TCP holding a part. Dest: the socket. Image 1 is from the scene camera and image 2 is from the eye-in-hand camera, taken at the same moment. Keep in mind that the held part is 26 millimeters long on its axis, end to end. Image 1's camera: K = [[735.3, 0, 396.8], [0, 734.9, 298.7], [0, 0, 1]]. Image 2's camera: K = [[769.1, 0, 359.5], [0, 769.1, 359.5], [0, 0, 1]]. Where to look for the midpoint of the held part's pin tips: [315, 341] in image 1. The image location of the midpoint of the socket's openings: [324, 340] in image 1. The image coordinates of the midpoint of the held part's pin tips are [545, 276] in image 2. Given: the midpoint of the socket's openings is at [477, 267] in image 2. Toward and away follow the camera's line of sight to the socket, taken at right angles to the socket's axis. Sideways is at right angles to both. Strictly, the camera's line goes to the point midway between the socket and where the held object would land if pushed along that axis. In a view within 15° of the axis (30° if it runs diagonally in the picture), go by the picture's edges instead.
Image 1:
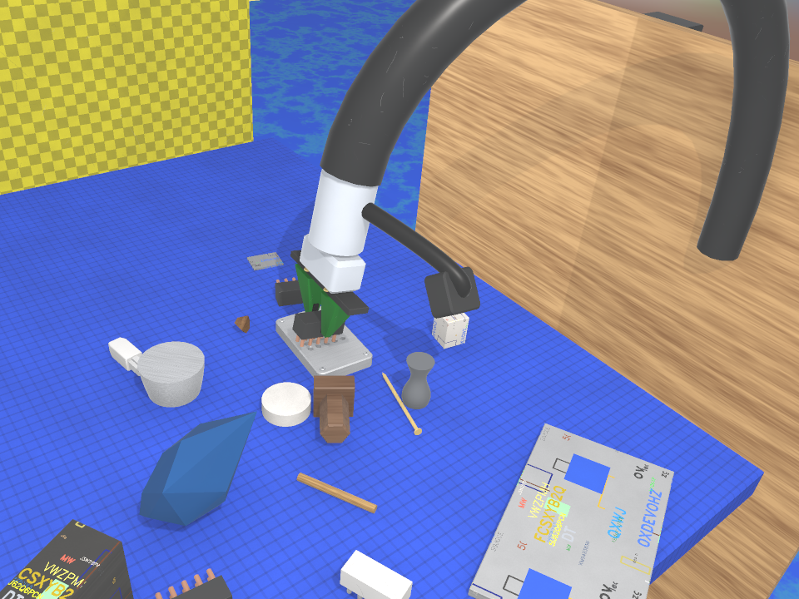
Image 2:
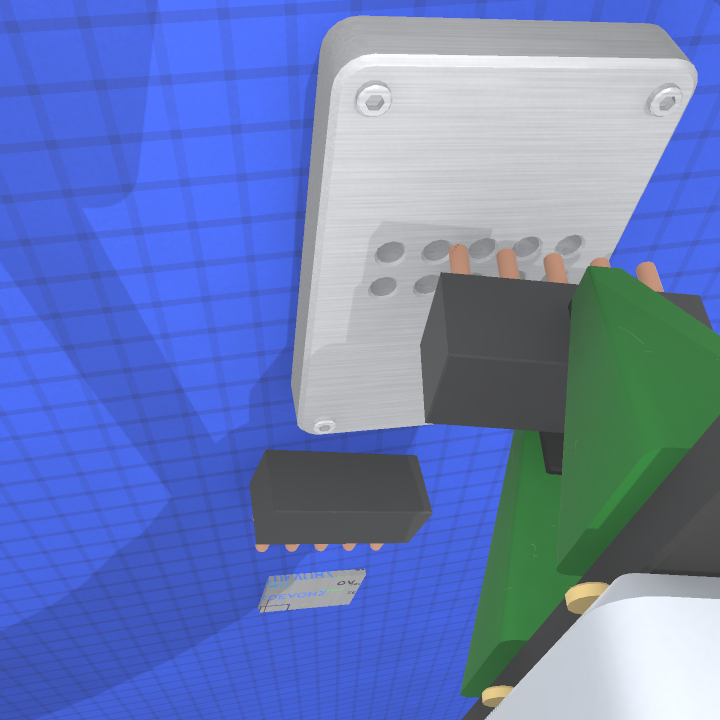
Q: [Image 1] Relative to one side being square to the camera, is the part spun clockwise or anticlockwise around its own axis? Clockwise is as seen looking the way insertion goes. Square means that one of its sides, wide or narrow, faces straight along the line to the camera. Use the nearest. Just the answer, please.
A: anticlockwise
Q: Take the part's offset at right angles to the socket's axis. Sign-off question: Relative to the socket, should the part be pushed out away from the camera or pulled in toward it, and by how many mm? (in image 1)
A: Out away from the camera, 6.8 mm
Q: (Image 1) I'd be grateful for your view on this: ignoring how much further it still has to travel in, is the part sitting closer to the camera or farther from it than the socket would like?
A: closer
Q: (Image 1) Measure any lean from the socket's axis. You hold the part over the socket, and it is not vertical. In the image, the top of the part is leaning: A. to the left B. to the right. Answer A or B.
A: B
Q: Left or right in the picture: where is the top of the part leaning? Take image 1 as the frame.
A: Right
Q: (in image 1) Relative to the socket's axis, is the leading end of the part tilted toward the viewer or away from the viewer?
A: toward
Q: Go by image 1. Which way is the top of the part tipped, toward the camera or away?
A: away
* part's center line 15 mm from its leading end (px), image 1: [318, 326]
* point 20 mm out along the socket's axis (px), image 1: [325, 322]
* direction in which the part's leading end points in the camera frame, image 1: [-0.23, 0.86, 0.46]
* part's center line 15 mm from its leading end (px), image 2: [559, 344]
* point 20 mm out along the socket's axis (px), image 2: [512, 356]
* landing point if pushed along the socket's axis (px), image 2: [535, 256]
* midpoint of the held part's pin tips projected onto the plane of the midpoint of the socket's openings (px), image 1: [315, 345]
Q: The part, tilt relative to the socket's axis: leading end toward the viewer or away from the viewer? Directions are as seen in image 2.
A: away
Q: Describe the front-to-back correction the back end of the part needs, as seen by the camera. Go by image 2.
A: Leaning away from the camera
